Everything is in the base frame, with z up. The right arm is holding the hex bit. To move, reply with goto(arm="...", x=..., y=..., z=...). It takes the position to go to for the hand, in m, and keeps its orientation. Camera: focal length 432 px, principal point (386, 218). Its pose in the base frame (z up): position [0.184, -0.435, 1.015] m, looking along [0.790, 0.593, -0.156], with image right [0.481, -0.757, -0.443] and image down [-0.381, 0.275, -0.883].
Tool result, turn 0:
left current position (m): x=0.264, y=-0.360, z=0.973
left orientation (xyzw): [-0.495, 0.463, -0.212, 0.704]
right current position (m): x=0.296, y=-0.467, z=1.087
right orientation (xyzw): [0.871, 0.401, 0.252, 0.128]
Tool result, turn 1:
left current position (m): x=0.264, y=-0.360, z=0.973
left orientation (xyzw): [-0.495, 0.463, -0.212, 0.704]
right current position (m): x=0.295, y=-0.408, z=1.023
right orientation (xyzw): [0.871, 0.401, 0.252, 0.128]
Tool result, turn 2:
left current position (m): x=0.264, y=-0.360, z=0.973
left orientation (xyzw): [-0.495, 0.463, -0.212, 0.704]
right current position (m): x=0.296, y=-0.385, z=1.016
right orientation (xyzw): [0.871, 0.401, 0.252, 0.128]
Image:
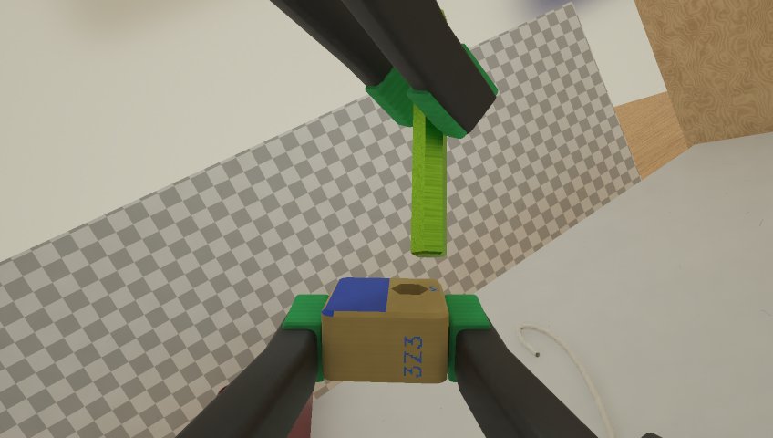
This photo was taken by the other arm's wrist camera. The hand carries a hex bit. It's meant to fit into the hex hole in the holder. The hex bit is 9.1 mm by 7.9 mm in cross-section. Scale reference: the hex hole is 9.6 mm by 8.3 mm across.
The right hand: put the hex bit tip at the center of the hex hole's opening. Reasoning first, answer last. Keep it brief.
Now at x=0.296, y=-0.385, z=1.016
Move by x=-0.003, y=0.008, z=-0.006
x: 0.296 - 0.003 = 0.293
y: -0.385 + 0.008 = -0.377
z: 1.016 - 0.006 = 1.010
Answer: goto(arm="right", x=0.293, y=-0.377, z=1.010)
